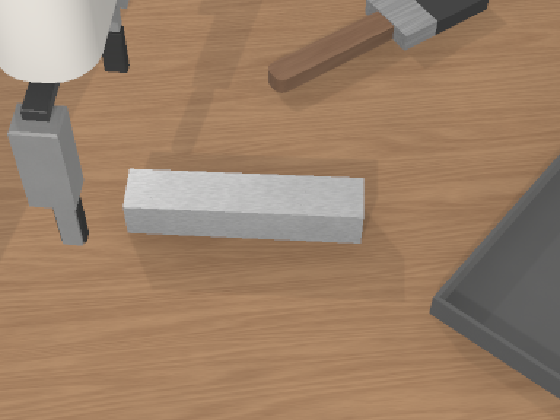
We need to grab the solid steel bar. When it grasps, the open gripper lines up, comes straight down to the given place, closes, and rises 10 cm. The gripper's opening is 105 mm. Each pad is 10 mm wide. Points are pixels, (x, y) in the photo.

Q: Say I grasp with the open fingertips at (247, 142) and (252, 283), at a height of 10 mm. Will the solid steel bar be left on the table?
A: No
